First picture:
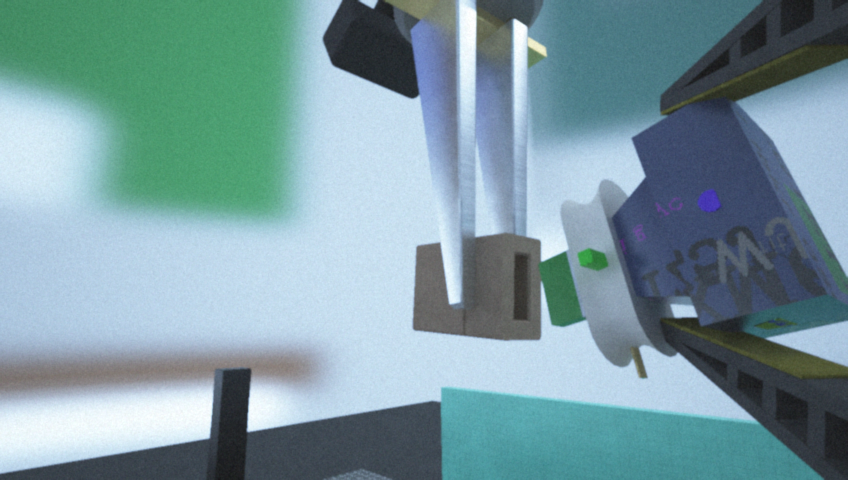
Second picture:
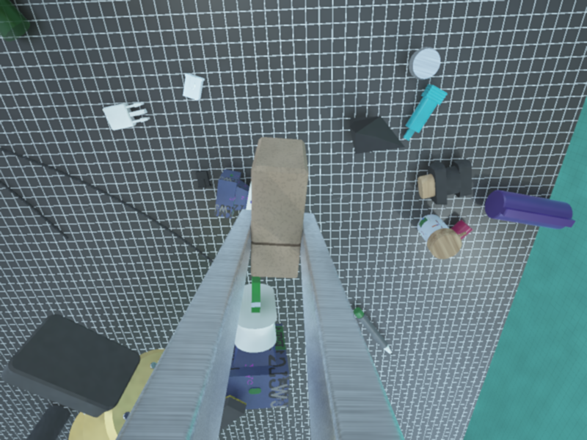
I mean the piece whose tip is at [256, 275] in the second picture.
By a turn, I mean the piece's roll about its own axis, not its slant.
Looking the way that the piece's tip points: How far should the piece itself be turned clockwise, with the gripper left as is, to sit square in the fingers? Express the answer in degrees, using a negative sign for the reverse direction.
-16

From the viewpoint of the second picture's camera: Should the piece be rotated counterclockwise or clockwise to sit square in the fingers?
clockwise

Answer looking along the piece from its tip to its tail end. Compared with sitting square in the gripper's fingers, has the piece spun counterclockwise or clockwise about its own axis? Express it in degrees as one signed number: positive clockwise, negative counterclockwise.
-16

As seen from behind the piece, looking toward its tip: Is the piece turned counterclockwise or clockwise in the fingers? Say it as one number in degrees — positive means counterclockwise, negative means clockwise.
-16
